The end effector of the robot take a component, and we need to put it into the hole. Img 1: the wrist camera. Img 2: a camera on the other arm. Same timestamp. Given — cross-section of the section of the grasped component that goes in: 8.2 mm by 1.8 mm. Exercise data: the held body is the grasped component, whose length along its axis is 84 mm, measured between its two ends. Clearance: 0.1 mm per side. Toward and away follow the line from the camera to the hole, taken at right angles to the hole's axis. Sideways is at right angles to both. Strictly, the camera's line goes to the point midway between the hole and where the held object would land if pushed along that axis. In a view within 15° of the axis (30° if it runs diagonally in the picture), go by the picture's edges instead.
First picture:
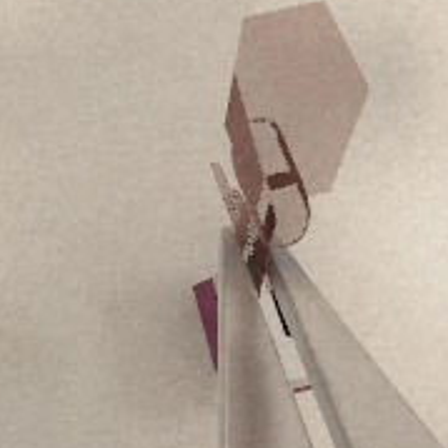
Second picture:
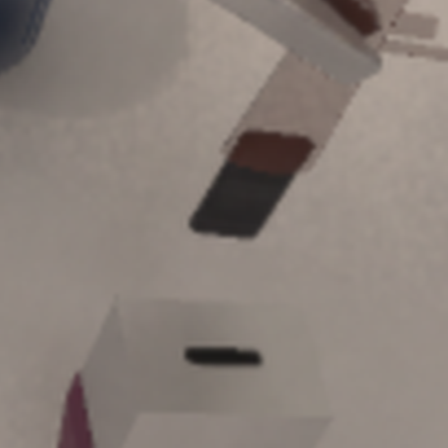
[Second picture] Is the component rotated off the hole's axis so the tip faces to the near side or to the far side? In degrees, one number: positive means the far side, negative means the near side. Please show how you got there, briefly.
If it were straight, the component would be seen about 45° from end-on
It's seen about 50° from end-on
Its tail end leans 50 - 45 = 5° to the far side, so its tip points to the near side
So: -5
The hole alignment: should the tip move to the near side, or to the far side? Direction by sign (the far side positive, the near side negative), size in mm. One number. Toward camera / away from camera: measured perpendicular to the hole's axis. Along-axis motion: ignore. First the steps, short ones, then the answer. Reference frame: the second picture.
The second picture: tip at (222, 230), hole at (223, 356)
The first picture: tip at (231, 317), hole at (284, 311)
Let g be the gap along the axis, d the offset away from the second picture's camera, and s the offset to the right in the second picture
s ≈ -6.3 mm
In the second picture it looks 11.8 mm out along the axis: 0.67 g + 0.74 d + 0.01 s = 11.8
In the first picture it looks -5.3 mm across the axis (right is positive): -0.89 d - 0.46 s = -5.3
Solving: g = 7.5 mm, d = 9.2 mm
So: -9.2
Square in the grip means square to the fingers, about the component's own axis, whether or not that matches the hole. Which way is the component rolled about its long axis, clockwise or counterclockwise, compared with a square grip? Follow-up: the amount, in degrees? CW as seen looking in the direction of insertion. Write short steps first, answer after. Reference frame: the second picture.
Across its tip, its midline runs from (189, 226) to (254, 234)
Square in the fingers, that would run from (188, 221) to (255, 239)
So it's rolled about 11° counterclockwise
So: 11° counterclockwise
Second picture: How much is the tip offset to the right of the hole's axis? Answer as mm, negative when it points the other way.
-6.3
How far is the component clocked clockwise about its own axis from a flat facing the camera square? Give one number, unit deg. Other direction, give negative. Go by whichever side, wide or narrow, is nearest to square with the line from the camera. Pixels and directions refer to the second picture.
-35
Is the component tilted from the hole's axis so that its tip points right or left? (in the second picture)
Left
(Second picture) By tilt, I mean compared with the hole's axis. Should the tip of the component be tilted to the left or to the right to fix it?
The tip should be tilted to the right.
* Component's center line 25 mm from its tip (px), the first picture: (246, 262)
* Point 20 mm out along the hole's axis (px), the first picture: (310, 282)
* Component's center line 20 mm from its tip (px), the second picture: (303, 99)
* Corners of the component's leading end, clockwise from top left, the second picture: (187, 220), (252, 228), (256, 240), (191, 232)
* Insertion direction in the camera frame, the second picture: [-0.19, 0.58, 0.79]
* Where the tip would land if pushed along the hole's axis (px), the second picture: (199, 274)
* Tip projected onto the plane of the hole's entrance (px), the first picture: (224, 327)
